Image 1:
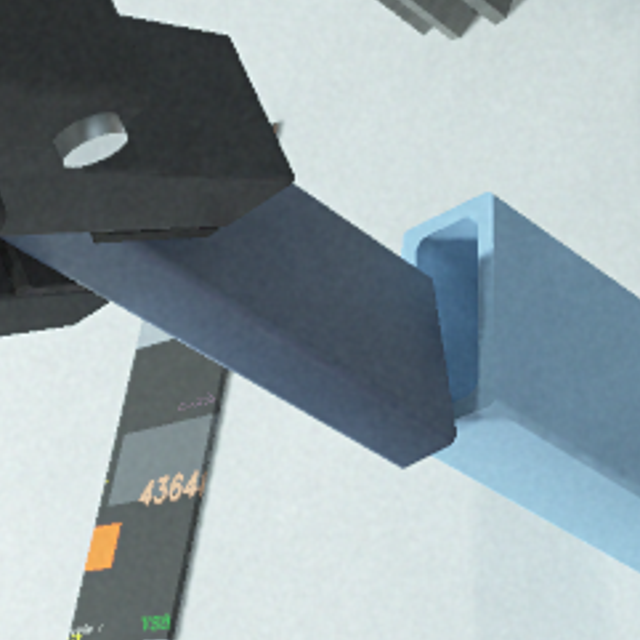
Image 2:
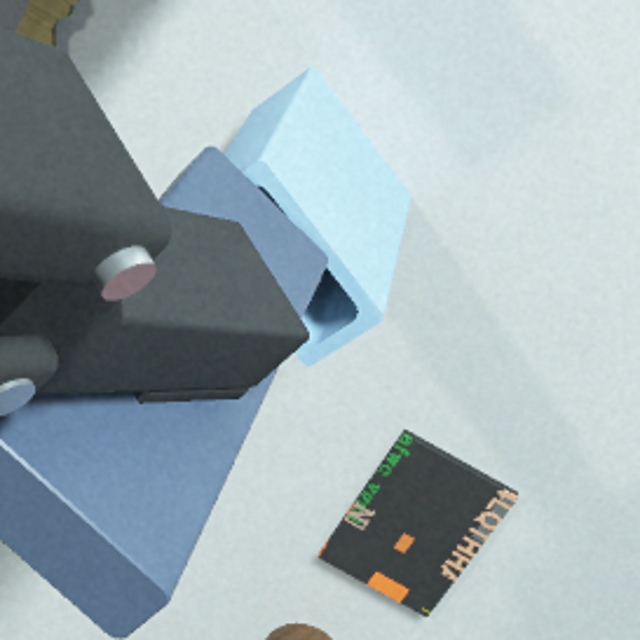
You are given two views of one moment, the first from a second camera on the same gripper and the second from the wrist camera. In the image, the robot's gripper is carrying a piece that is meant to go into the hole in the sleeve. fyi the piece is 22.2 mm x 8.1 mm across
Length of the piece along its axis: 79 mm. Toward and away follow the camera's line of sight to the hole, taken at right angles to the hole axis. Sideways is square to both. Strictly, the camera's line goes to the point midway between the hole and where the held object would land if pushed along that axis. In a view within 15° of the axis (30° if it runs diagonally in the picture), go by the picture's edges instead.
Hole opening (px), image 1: [445, 312]
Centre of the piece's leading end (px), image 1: [416, 370]
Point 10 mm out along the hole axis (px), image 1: [385, 274]
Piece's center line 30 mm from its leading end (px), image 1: [226, 250]
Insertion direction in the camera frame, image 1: [0.73, 0.44, 0.53]
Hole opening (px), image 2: [285, 266]
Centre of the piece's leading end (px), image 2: [252, 220]
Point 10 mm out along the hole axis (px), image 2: [273, 294]
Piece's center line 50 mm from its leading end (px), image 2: [145, 389]
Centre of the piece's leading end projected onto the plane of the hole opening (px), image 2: [255, 213]
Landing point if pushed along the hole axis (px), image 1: [435, 381]

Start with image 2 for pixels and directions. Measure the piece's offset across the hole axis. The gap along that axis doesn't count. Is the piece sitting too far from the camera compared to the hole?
No

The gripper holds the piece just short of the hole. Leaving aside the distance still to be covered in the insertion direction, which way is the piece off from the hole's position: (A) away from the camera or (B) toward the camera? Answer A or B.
B

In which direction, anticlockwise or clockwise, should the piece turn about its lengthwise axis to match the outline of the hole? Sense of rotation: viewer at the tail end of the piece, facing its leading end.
Clockwise

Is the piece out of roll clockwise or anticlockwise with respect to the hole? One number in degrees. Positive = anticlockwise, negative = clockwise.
+9

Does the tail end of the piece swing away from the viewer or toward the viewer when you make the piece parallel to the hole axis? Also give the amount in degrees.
Toward, 2 deg

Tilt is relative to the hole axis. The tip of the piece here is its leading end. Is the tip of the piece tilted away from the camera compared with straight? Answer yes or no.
no

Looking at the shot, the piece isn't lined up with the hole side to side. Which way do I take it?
Right

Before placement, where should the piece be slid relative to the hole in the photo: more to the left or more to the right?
It should be slid more to the right.

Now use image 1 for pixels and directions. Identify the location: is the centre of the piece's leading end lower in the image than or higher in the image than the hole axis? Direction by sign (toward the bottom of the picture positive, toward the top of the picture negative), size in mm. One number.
+7.1

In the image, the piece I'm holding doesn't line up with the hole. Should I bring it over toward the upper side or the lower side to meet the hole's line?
upper
